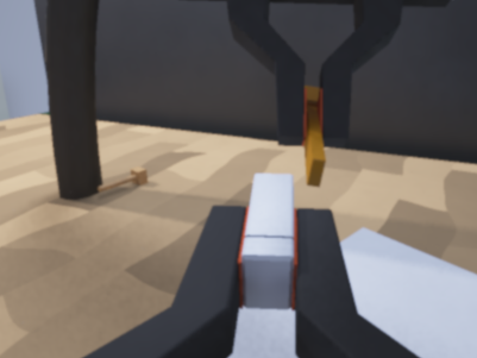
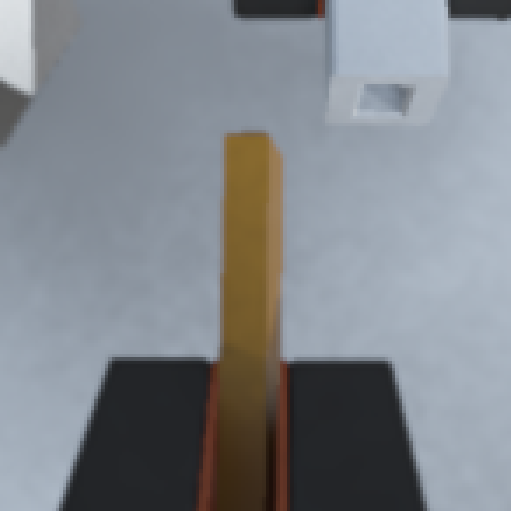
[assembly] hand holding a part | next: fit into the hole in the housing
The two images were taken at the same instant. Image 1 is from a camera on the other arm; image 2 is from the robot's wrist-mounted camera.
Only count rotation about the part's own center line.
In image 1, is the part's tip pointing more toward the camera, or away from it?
toward
